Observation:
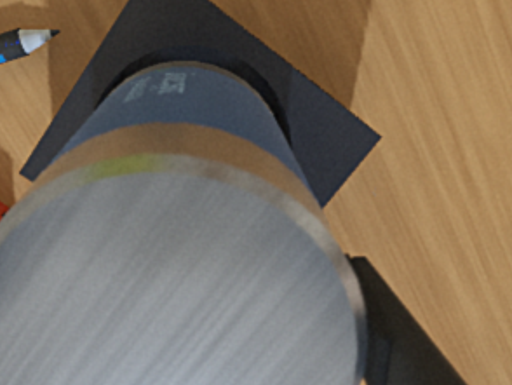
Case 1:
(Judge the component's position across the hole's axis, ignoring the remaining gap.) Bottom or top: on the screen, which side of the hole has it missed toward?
bottom
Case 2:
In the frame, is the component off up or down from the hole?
down
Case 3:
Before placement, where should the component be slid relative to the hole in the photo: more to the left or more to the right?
It should be slid more to the right.
